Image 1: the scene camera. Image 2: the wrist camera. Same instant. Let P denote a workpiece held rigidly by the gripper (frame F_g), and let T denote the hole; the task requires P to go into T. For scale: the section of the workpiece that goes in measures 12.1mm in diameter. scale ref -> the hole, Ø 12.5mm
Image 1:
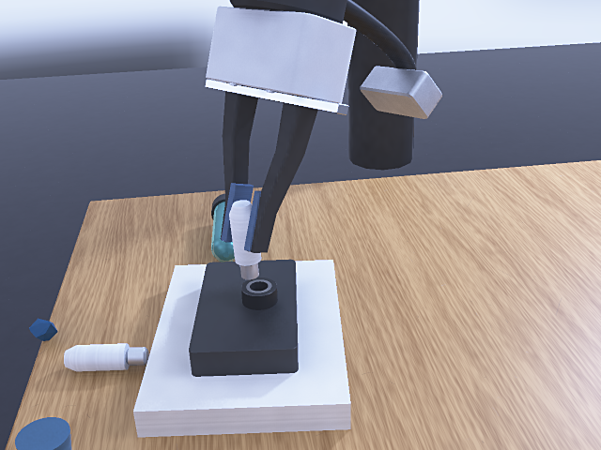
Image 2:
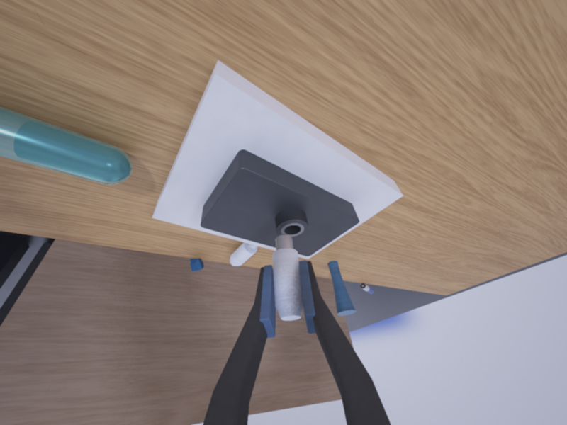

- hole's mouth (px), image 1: [259, 286]
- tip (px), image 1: [250, 277]
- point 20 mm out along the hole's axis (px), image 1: [257, 260]
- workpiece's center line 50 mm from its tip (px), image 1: [242, 210]
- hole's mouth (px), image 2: [292, 230]
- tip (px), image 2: [283, 237]
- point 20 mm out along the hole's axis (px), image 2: [296, 254]
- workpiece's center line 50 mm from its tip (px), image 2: [290, 309]
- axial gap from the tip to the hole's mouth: 4.3 mm
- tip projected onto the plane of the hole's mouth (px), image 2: [282, 232]
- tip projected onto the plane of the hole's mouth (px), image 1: [250, 282]

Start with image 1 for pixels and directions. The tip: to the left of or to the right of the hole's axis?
left

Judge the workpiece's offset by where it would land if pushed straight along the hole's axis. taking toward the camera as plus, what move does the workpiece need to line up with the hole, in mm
+5.3 mm

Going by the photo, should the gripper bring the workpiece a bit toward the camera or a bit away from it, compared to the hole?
A bit toward the camera, 5.3 mm.
